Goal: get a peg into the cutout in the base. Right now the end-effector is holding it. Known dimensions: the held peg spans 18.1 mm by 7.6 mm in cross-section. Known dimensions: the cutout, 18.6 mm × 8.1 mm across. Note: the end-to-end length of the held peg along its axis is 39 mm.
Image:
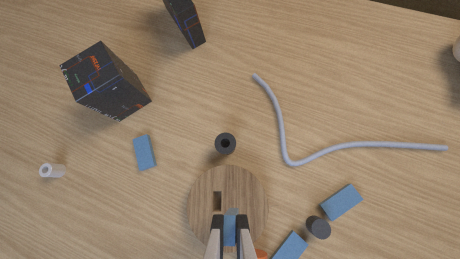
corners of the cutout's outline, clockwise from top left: [213, 191], [221, 191], [220, 210], [212, 210]
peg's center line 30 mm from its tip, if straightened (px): [230, 227]

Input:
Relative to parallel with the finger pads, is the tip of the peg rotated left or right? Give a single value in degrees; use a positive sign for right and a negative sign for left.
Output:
5.3
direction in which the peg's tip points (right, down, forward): [0.09, 0.24, 0.97]
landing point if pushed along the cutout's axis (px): [236, 213]

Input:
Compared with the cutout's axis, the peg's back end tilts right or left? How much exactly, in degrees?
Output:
right, 0.1°

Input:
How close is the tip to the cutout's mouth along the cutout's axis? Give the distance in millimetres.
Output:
Unclear from nearly end-on: about 27 to 49 mm. A side view would settle it.
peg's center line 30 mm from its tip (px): [230, 227]
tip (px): [233, 219]

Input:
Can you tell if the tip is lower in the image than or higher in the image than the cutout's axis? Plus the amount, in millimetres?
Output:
lower, 11.1 mm

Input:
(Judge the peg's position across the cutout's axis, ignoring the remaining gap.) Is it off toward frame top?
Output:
No
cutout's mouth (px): [217, 200]

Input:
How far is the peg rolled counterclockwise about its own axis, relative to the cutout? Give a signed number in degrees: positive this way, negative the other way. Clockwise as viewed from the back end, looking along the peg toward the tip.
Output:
-0.5
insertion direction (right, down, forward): [0.09, 0.24, 0.96]
